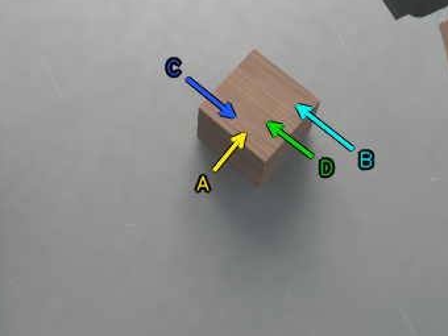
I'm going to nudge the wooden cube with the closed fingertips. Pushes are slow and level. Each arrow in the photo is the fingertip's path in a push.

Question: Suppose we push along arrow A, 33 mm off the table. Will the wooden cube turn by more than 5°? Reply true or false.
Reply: false
